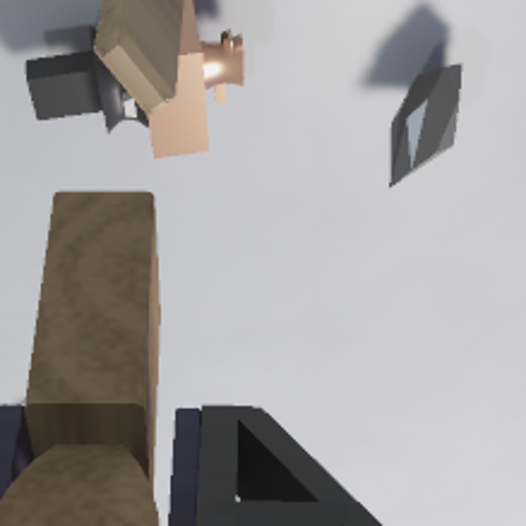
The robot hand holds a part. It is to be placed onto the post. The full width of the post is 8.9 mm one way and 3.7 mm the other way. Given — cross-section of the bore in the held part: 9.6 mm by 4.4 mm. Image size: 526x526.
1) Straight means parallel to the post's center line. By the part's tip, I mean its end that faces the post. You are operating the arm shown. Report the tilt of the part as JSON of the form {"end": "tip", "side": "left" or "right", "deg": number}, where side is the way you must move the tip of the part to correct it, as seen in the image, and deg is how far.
{"end": "tip", "side": "right", "deg": 2}
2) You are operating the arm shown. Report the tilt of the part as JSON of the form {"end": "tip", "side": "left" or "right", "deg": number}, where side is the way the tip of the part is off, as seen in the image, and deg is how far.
{"end": "tip", "side": "left", "deg": 2}
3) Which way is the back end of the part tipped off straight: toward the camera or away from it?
The back end is tipped away from the camera.
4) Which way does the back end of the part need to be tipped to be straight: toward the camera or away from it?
The back end needs to be tipped toward the camera.
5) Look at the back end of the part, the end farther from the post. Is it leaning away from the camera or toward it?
Away
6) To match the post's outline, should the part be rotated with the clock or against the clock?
against
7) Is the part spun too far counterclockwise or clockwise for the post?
Clockwise
